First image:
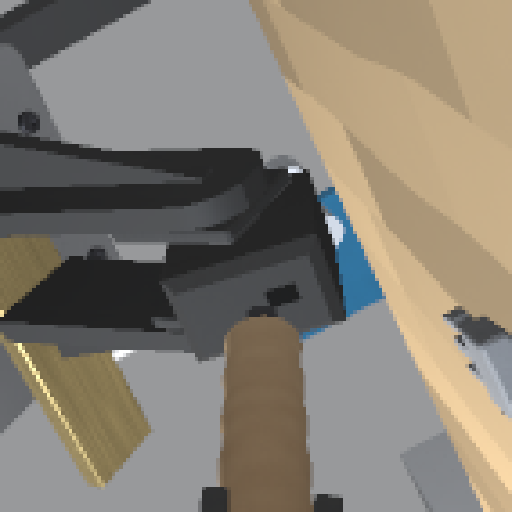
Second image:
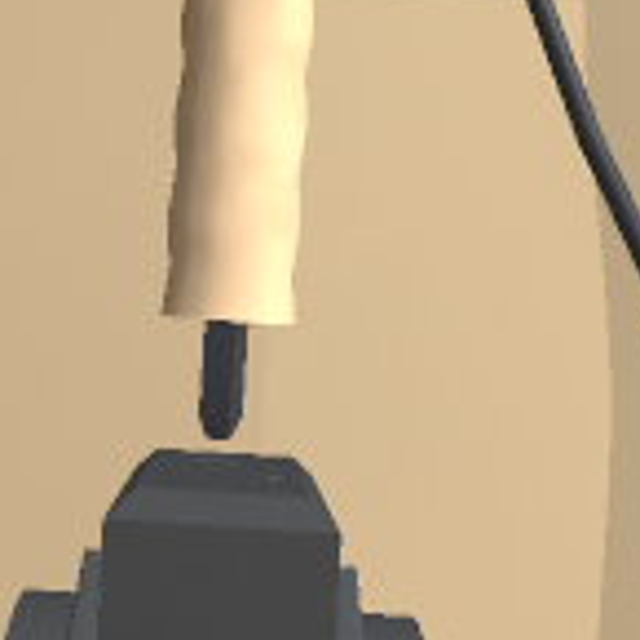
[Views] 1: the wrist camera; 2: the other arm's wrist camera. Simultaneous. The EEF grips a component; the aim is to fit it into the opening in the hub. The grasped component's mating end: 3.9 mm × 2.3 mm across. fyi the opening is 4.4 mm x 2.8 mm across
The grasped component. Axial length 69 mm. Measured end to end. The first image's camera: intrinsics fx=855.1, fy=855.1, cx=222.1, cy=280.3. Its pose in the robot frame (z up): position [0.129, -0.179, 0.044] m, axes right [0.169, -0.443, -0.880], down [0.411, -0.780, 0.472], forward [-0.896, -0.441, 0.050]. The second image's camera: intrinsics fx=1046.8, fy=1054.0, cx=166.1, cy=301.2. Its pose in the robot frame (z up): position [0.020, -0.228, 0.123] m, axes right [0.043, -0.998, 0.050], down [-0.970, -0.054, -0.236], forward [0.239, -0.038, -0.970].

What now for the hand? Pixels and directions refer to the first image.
Twist the component 14.0° counterclockwise, as seen from its back end. Move the component 3 mm right and 1 mm to the near side. Then slide it straight in.
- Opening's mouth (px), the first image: (282, 295)
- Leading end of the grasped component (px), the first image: (262, 310)
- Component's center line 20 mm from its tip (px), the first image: (263, 406)
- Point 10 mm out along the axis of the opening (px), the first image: (284, 337)
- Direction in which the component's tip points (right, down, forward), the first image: [0.03, -0.52, 0.85]
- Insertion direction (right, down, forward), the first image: [0.04, -0.51, 0.86]
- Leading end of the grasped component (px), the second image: (219, 437)
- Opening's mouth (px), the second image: (216, 461)
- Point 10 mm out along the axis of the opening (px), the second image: (223, 328)
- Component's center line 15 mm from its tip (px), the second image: (233, 231)
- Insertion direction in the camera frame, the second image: [-0.05, 1.00, -0.01]
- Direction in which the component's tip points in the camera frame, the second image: [-0.07, 1.00, -0.01]
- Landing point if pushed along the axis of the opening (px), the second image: (217, 466)
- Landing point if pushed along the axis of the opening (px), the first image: (262, 302)
